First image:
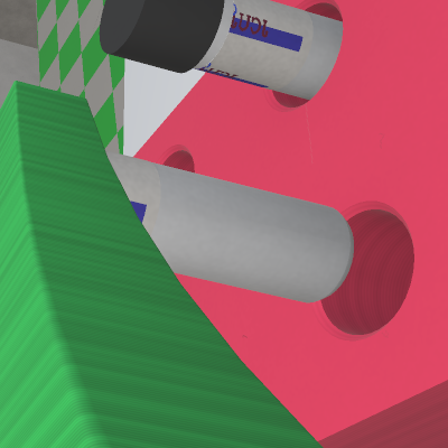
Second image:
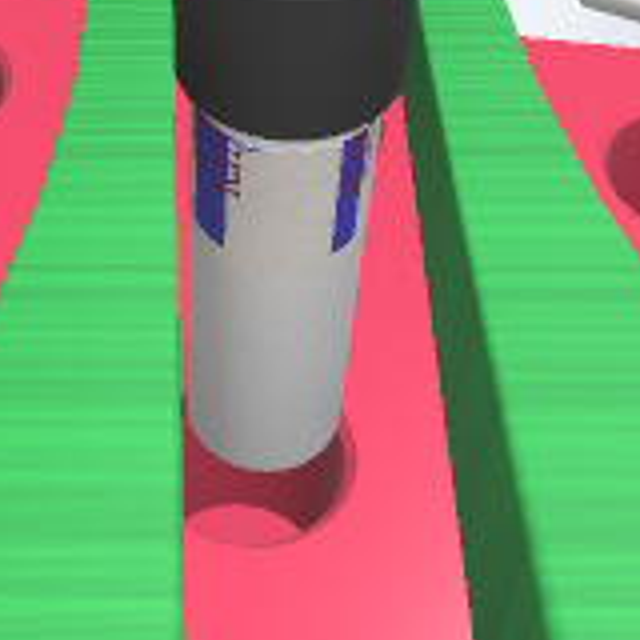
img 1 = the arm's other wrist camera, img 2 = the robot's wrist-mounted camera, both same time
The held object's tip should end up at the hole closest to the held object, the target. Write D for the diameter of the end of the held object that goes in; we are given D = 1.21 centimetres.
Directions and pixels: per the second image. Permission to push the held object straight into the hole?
Yes. It's lined up and straight, so guide it straight in.
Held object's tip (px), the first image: (321, 255)
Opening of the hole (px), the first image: (357, 270)
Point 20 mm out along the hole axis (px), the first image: (212, 235)
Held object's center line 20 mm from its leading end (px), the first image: (173, 220)
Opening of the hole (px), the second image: (248, 449)
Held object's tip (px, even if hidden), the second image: (261, 410)
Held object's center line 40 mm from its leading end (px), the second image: (288, 55)
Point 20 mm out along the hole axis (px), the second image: (258, 303)
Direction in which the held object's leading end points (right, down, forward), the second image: [0.06, 0.70, 0.71]
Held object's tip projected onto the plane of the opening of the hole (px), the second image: (259, 449)
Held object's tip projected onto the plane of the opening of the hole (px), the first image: (361, 265)
